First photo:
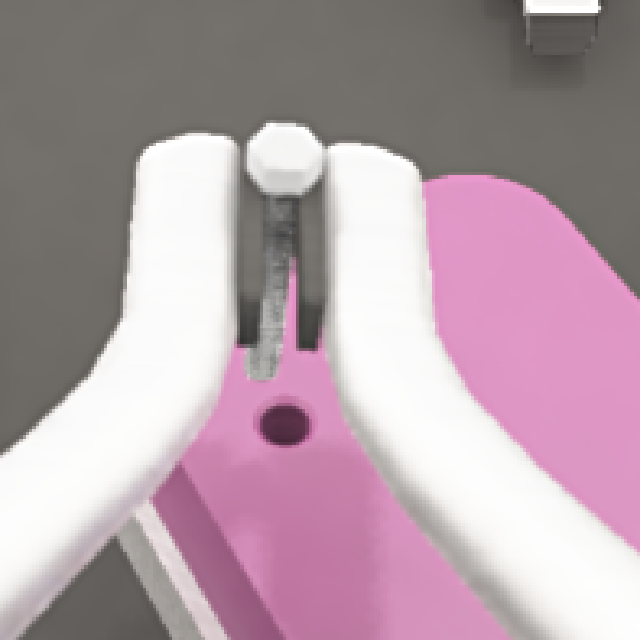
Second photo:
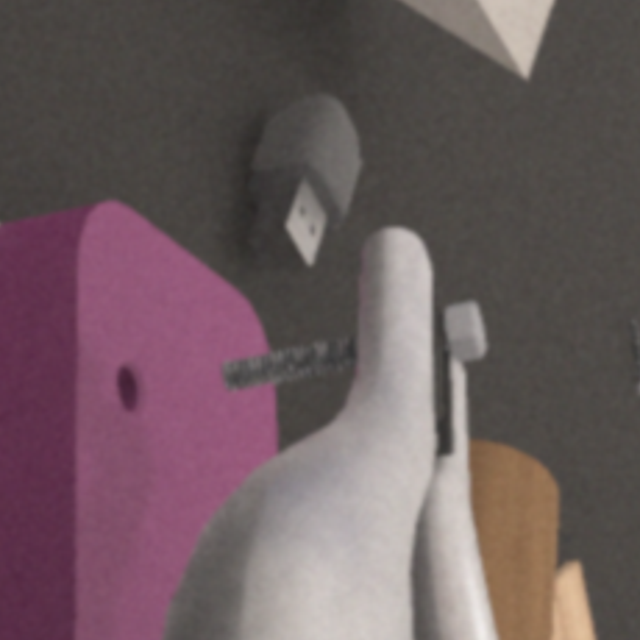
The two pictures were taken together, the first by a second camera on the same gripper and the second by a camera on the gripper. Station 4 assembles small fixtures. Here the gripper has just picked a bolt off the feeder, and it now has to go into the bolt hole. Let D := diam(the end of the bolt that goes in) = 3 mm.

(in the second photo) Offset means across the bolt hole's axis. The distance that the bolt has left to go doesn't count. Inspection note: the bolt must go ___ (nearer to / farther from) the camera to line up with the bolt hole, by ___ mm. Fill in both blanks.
Farther from, 4.0 mm

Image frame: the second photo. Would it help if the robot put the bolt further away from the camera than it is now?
Yes

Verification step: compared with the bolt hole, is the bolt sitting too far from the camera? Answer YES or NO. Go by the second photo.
NO

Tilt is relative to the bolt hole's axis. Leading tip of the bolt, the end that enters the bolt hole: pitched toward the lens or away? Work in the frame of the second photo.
Toward the lens

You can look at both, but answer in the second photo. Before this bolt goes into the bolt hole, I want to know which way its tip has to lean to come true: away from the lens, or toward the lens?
Away from the lens

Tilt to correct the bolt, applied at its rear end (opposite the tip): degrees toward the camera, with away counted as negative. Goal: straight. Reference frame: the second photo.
6°
